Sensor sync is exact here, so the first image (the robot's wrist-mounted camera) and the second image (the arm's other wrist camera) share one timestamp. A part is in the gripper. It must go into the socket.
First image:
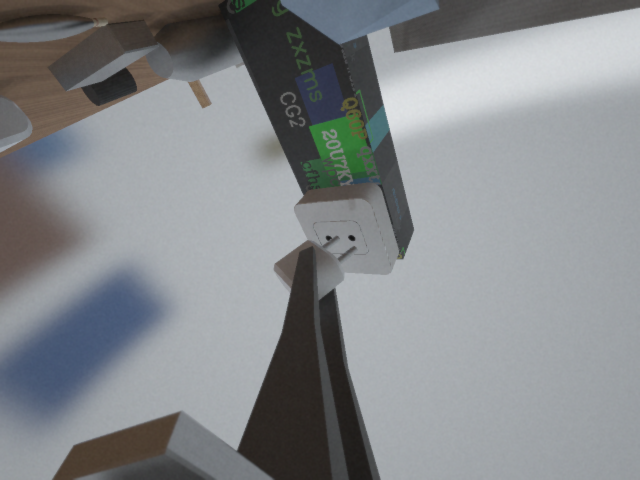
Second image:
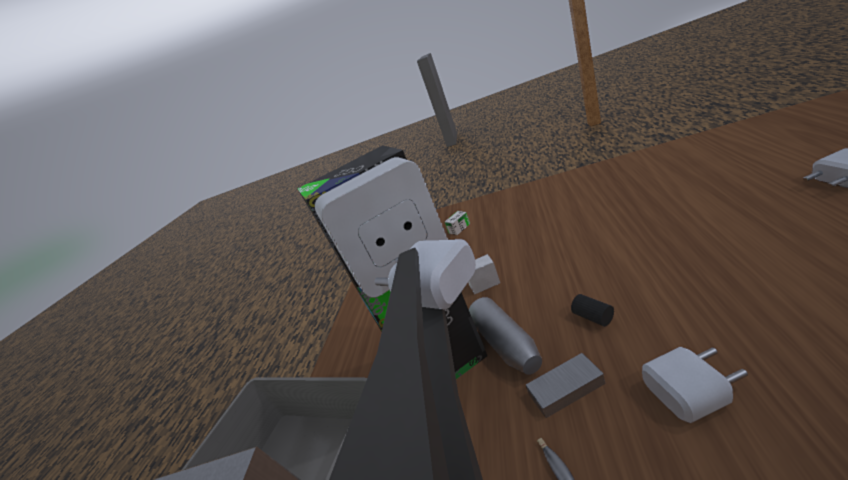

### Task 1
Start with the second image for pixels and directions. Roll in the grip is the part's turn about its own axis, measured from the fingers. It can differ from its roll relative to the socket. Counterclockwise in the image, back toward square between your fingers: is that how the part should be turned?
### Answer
Yes

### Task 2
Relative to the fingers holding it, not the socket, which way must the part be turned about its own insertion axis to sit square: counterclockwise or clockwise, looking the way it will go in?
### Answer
Counterclockwise

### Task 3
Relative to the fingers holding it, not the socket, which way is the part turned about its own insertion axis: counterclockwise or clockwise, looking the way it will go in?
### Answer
Clockwise

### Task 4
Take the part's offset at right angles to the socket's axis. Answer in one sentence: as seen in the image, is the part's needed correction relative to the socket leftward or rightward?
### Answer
Its needed correction is rightward.

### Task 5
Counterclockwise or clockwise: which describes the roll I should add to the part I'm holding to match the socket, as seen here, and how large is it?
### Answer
Counterclockwise, 2°.

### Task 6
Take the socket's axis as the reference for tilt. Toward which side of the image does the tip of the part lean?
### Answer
Left

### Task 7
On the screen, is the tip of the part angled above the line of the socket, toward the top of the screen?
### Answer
No

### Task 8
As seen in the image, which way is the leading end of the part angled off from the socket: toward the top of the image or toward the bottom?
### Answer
bottom

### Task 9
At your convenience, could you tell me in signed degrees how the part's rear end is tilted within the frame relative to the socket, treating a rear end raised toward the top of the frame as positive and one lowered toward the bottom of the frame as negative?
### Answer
+13°

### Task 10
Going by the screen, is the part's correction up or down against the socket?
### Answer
The correction is up on the screen.

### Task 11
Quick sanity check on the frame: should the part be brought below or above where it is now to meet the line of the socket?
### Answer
Above

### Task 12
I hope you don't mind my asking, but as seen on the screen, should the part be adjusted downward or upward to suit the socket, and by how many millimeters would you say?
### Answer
Upward, 14.9 mm
